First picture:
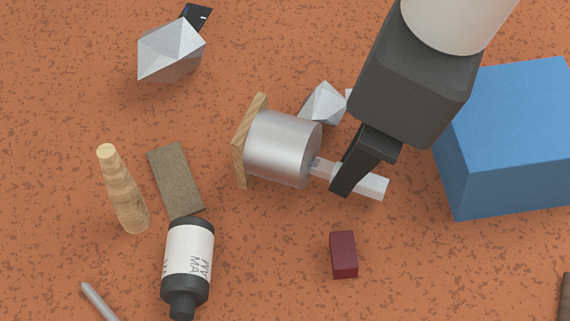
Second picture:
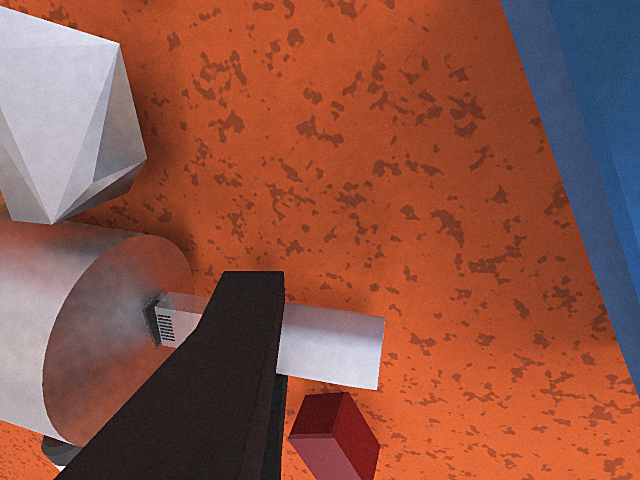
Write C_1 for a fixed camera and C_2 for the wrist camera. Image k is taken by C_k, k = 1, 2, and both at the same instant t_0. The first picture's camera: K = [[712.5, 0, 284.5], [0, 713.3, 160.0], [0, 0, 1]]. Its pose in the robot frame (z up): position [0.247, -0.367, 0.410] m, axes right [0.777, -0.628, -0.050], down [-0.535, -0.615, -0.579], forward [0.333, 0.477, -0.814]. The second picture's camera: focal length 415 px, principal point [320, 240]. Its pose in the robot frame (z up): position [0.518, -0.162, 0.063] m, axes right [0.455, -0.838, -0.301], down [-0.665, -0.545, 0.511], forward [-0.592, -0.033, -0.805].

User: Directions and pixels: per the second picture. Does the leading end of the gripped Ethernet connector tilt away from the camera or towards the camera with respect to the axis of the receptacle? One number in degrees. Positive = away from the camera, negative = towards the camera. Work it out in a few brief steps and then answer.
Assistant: If it were straight, the gripped Ethernet connector would be seen about 57° from end-on
It's seen about 61° from end-on
Its tail end leans 61 - 57 = 4° away from the camera, so its leading end points towards the camera
=> -4
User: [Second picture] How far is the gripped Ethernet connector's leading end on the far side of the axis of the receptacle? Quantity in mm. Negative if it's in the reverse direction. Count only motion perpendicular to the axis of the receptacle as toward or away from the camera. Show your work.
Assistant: The second picture: leading end at [165, 318], receptacle at [160, 319]
The first picture: leading end at [312, 164], receptacle at [310, 165]
Let g be the gap along the axis, d the offset away from the second picture's camera, and s the offset downward in the second picture
s ≈ -0.6 mm
In the second picture it looks 1.1 mm out along the axis: 0.83 g + 0.56 d = 1.1
In the first picture it looks -0.7 mm across the axis (down is positive): 0.99 d + 0.14 s = -0.7
Solving: g = 1.7 mm, d = -0.6 mm
=> -0.6
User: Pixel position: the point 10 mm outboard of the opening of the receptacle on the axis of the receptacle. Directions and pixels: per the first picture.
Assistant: [323, 168]
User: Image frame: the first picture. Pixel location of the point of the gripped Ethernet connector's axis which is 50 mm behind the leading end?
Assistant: [380, 188]
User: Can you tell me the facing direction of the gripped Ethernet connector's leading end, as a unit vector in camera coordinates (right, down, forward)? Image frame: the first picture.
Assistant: [-0.93, -0.33, 0.19]
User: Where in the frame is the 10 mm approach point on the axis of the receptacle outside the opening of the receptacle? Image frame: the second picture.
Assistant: [194, 327]
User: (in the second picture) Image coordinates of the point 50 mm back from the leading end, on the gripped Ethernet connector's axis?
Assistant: [365, 350]
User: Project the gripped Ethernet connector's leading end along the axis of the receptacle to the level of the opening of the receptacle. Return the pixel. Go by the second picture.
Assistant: [159, 316]
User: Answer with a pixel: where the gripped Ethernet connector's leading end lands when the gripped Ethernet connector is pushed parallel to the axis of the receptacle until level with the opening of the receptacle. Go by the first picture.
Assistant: [310, 164]
